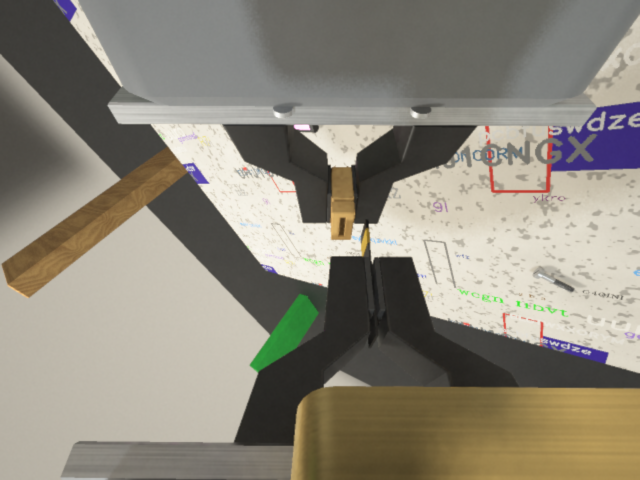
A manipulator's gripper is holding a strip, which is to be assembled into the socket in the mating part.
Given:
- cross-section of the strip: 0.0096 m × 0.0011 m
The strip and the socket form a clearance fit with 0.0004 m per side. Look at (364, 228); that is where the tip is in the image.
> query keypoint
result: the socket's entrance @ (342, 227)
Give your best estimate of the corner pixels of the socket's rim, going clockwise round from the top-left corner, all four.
(340, 218), (345, 218), (343, 236), (338, 236)
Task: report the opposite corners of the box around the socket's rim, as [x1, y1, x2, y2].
[338, 218, 345, 236]
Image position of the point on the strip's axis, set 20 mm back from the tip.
(368, 277)
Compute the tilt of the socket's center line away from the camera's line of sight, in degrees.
52
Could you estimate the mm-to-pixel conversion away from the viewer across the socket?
1.7
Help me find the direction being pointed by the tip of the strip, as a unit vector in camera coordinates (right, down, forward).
[0.03, -0.78, 0.62]
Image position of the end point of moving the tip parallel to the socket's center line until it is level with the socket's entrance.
(364, 227)
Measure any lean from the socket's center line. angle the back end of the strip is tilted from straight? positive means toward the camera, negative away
+4°
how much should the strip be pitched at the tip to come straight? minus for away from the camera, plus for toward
+4°
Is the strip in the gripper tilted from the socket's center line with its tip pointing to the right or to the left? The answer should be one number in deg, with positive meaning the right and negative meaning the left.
1
